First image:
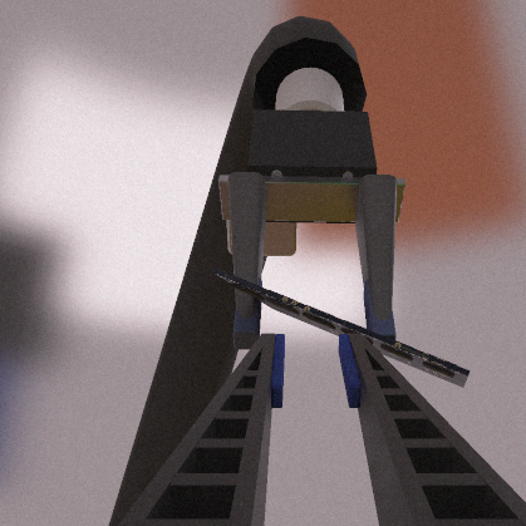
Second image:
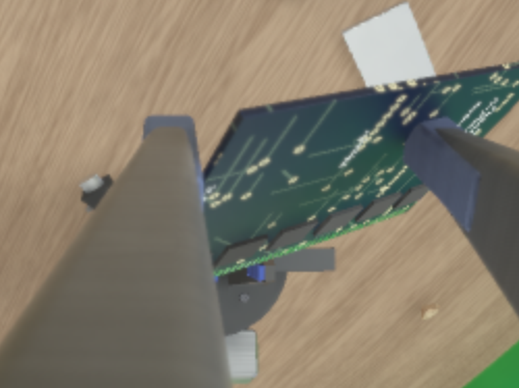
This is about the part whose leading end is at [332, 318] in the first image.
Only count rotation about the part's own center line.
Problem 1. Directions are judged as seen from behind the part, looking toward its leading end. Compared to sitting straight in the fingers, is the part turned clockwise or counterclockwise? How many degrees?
Counterclockwise, 23.4°

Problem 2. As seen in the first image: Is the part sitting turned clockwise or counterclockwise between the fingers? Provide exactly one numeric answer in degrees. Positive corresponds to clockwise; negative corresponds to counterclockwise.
23.4

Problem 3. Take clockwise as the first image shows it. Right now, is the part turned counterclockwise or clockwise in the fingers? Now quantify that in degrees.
Clockwise, 23.4°

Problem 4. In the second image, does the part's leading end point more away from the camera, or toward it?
Away

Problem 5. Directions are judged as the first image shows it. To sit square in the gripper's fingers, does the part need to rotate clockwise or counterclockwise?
Counterclockwise

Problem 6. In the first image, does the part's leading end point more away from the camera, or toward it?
Toward
